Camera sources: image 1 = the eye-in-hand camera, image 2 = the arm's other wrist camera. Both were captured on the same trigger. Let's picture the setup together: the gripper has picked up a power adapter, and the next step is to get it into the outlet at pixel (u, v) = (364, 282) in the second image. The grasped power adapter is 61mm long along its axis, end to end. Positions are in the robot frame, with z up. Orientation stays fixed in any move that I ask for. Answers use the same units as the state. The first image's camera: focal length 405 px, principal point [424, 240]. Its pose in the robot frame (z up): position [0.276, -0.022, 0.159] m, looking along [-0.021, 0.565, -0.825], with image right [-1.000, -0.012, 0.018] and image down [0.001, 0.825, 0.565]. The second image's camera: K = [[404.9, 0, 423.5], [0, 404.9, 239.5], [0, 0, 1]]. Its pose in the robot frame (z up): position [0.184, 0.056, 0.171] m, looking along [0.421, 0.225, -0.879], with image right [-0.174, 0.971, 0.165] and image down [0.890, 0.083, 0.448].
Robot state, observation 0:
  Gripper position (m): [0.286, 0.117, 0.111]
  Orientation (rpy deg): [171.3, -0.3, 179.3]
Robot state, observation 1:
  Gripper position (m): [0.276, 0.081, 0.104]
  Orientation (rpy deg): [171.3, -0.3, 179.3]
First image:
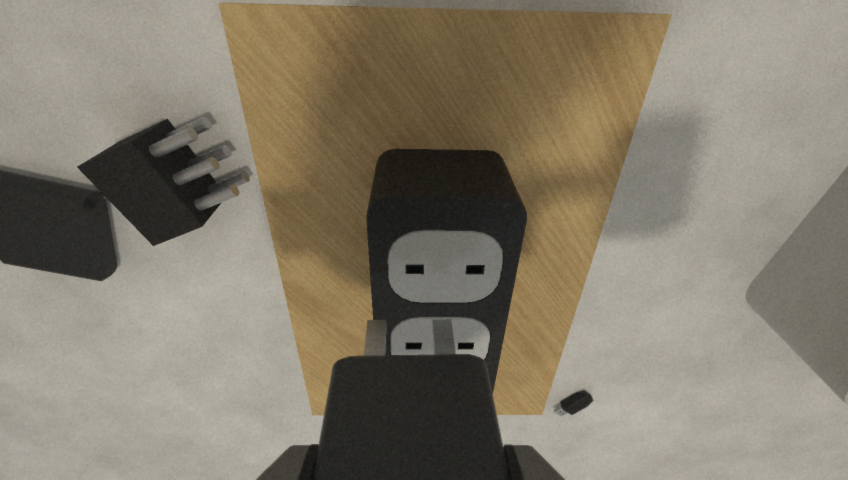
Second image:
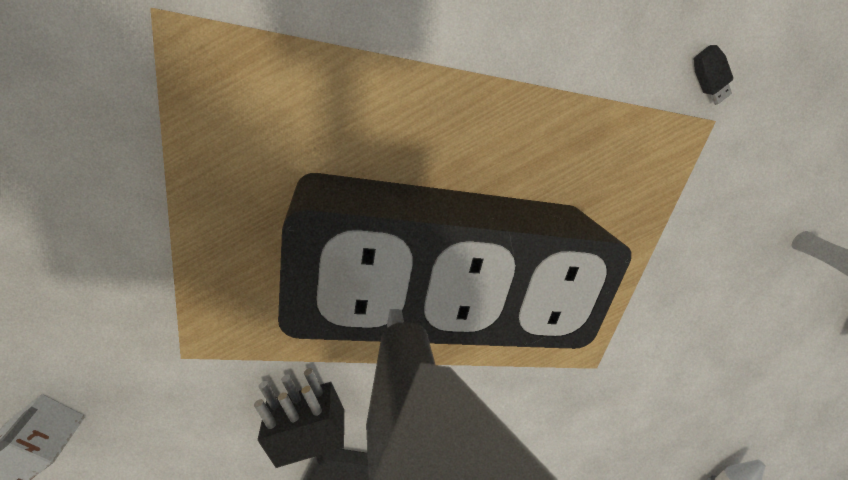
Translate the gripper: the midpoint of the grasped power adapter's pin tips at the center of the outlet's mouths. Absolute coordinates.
[0.263, 0.072, 0.087]
